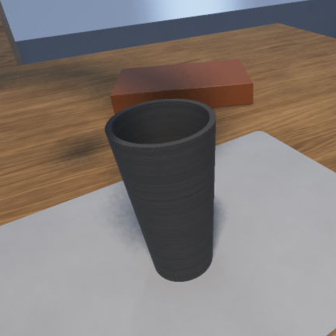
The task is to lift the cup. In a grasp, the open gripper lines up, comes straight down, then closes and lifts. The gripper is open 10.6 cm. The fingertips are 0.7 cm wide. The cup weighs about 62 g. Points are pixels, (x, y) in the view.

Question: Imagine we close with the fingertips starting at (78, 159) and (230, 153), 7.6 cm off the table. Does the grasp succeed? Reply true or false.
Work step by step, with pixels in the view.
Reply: Way in: clear.
The fingers overlap it by 3.9 cm from their tips.
They only catch its edge, so the first finger pushes it aside.
Answer: false
